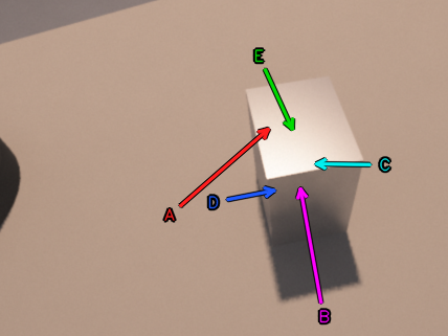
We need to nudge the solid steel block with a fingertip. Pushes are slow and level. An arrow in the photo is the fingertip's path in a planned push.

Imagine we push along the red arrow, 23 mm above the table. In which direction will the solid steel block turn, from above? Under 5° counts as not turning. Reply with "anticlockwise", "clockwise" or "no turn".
clockwise
